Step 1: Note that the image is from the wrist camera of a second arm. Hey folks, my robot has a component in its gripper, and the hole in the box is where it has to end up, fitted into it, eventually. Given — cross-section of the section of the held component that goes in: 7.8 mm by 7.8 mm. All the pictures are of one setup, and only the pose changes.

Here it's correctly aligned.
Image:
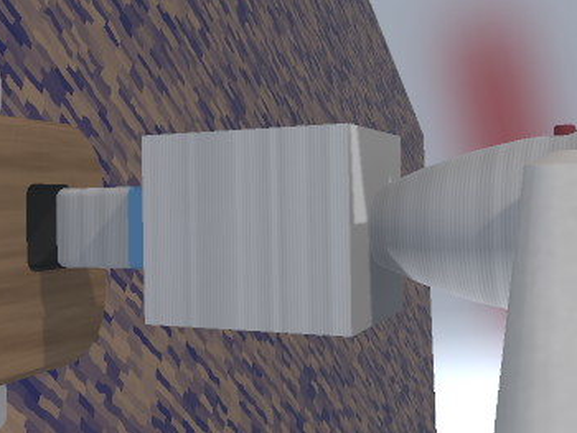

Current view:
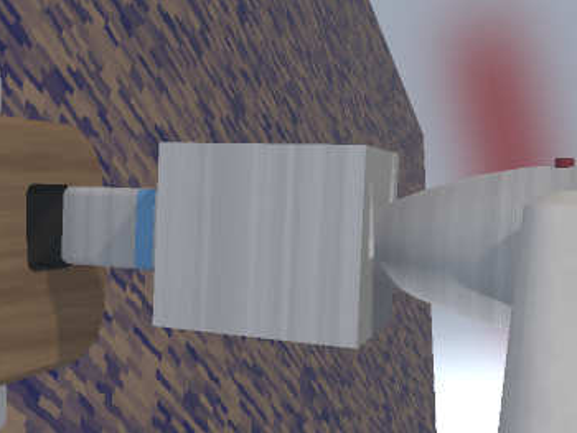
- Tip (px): [79, 223]
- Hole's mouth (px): [50, 227]
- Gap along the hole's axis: 2.5 mm
